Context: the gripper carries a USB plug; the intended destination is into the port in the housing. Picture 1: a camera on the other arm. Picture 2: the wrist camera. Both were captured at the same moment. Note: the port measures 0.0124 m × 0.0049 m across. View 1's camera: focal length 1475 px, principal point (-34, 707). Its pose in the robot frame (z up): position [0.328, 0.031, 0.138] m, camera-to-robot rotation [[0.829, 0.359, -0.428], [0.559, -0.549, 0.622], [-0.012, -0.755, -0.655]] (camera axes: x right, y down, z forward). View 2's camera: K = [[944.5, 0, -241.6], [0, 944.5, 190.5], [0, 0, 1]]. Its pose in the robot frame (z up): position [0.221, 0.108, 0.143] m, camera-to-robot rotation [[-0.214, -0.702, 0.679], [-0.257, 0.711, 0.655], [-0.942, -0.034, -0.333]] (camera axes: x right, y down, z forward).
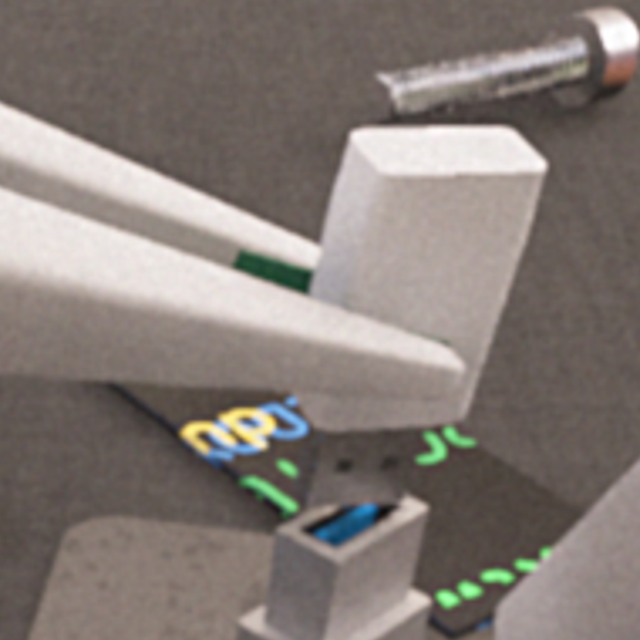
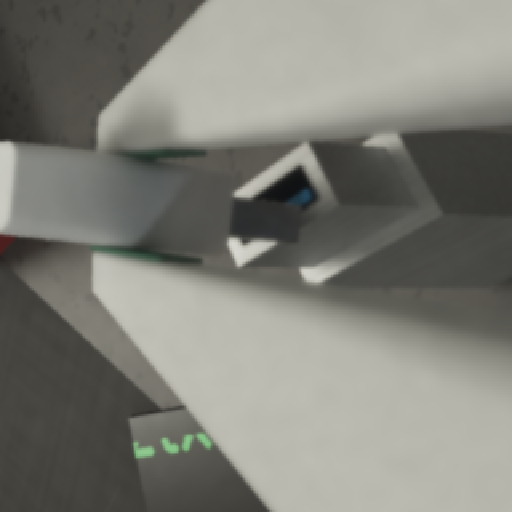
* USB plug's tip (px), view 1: (347, 495)
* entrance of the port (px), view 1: (353, 518)
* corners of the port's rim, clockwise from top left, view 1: (300, 530), (369, 489), (404, 506), (335, 548)
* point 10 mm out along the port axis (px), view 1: (368, 440)
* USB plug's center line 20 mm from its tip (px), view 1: (393, 337)
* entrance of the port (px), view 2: (271, 206)
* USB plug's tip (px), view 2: (260, 222)
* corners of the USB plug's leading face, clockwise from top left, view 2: (225, 203), (303, 205), (299, 243), (221, 238)
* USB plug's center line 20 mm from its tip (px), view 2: (122, 205)
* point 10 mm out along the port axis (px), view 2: (207, 204)
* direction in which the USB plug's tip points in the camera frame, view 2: [0.95, 0.11, 0.28]
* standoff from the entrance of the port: 1.8 mm
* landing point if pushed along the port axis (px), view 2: (272, 222)
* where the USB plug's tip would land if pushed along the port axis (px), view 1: (344, 508)

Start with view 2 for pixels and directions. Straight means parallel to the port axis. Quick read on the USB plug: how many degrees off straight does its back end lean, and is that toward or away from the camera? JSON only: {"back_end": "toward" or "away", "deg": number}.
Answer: {"back_end": "away", "deg": 3}

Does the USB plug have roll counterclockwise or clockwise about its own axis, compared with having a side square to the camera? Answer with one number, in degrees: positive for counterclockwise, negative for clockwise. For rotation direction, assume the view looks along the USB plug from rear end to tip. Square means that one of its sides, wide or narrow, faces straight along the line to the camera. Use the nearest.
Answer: 3

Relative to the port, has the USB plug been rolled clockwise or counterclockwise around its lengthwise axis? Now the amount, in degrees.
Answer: 31° clockwise

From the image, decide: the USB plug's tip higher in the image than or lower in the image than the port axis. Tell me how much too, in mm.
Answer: 2.0 mm lower

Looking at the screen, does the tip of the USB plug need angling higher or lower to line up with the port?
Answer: Higher

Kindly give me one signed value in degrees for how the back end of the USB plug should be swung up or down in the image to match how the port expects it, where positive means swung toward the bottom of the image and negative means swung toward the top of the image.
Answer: +4°
